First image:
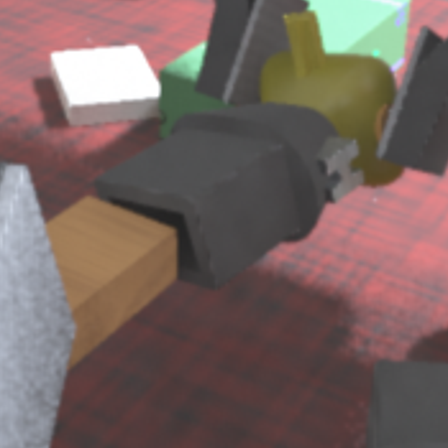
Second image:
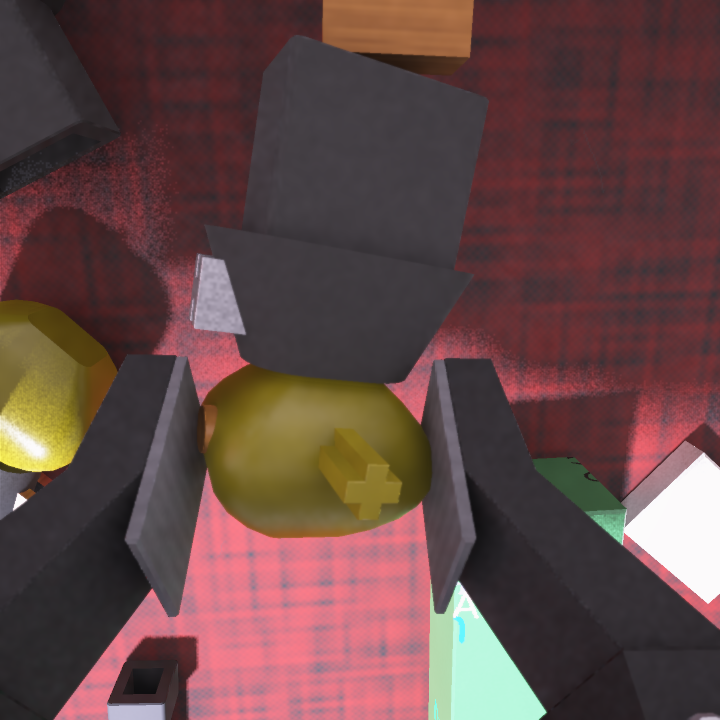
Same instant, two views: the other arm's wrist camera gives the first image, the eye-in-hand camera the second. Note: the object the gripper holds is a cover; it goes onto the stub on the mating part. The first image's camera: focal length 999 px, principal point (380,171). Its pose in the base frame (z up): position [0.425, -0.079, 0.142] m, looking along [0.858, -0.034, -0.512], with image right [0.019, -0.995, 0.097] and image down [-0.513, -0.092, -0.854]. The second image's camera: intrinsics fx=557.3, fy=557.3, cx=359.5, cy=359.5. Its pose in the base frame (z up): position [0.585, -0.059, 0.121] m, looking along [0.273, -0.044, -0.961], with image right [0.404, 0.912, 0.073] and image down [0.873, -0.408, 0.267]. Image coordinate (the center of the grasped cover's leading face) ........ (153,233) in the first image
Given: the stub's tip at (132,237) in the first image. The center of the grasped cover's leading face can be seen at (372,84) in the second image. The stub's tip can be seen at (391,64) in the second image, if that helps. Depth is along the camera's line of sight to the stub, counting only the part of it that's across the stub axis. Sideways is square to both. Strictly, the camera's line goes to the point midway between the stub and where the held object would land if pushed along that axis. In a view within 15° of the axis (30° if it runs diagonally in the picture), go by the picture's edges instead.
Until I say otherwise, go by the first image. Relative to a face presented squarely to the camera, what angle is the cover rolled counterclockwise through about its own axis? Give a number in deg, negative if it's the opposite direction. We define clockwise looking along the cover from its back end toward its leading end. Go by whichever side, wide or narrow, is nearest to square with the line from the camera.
30
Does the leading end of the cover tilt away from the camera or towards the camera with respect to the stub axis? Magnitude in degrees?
away, 10°
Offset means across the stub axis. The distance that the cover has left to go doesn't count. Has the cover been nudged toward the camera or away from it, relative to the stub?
Toward it
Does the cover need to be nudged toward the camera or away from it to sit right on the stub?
Away from it
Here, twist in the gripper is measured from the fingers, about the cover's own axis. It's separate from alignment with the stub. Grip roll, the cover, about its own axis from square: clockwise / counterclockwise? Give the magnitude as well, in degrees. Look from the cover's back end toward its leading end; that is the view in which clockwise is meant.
clockwise, 18°
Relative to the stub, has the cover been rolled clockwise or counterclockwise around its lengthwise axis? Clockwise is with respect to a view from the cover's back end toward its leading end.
clockwise
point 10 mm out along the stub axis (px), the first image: (166,211)
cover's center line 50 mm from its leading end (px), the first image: (325,122)
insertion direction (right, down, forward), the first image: [-0.44, 0.42, -0.79]
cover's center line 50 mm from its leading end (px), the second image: (314,426)
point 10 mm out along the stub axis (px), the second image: (388,141)
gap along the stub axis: 2.8 mm
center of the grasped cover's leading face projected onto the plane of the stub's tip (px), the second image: (373,62)
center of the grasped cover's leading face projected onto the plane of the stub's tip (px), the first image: (143,241)
